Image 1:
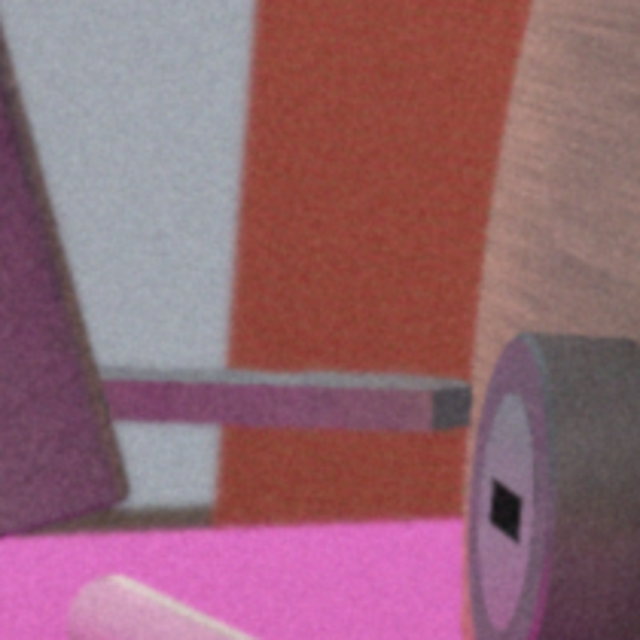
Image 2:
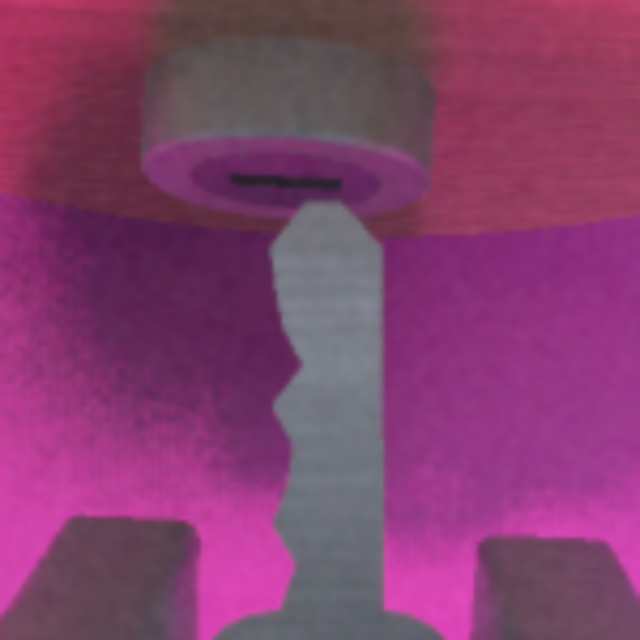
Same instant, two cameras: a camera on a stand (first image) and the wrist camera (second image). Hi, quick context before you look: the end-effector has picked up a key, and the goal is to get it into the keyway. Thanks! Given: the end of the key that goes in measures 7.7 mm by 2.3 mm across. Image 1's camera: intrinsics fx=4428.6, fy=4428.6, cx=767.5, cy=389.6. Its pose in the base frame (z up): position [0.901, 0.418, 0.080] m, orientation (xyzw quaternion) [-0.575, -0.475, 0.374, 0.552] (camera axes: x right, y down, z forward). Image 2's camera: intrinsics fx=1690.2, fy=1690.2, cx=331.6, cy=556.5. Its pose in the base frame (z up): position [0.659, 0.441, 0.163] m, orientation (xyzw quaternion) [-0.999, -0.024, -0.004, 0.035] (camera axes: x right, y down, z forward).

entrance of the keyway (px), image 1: (506, 510)
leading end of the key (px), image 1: (466, 403)
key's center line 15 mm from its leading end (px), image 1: (205, 395)
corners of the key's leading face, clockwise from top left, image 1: (462, 380), (473, 385), (470, 426), (459, 421)
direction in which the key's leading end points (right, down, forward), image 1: [0.94, 0.03, 0.33]
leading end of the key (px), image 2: (322, 206)
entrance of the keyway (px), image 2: (285, 180)
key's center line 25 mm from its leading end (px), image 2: (326, 576)
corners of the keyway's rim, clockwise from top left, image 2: (228, 172), (342, 178), (341, 189), (230, 183)
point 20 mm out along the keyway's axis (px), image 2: (271, 458)
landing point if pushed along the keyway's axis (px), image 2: (325, 155)
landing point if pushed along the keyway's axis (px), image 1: (527, 407)
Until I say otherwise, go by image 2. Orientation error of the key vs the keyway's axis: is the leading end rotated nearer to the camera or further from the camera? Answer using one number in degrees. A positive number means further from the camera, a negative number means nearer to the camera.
-1
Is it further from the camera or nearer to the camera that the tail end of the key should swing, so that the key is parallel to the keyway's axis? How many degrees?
nearer, 1 degree
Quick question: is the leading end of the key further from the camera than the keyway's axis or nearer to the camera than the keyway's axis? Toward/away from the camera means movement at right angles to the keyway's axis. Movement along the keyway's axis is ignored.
nearer
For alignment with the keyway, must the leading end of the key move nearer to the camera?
no
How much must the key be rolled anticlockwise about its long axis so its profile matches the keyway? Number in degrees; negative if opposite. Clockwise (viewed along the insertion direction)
0
